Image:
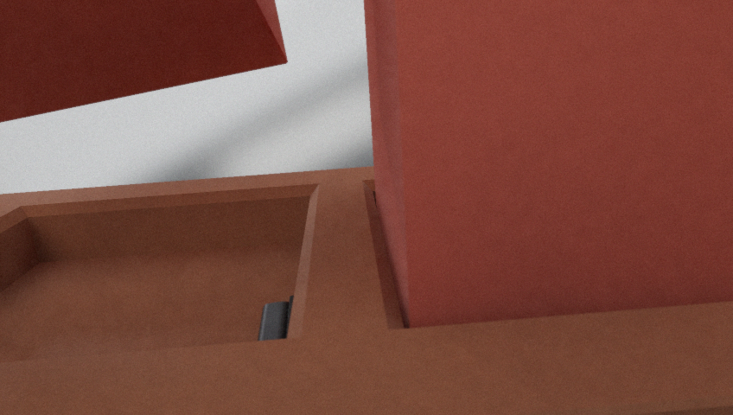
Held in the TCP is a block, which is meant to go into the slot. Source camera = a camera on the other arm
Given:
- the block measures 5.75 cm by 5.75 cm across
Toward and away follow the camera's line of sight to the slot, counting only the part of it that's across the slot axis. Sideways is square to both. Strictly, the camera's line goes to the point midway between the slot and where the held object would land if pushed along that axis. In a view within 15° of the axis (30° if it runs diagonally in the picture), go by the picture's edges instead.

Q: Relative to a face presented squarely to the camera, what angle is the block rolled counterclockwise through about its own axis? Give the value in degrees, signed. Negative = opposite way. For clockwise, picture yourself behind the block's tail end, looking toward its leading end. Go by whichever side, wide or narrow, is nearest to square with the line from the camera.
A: -26
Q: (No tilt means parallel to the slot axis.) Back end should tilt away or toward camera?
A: toward
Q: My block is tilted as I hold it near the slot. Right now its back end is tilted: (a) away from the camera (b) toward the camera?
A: a
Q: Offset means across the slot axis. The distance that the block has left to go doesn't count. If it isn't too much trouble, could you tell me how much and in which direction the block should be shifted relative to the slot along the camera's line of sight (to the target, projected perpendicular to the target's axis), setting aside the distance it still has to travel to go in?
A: 2 mm away from the camera
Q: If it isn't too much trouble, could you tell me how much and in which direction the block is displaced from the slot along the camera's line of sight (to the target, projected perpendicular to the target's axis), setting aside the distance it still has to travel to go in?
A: 2 mm toward the camera
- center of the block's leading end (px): [54, 54]
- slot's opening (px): [113, 249]
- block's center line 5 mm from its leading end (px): [46, 18]
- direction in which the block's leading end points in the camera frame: [0.20, 0.98, 0.02]
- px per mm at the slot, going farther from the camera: 2.0
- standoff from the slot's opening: 30 mm
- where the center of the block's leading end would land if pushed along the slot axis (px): [100, 256]
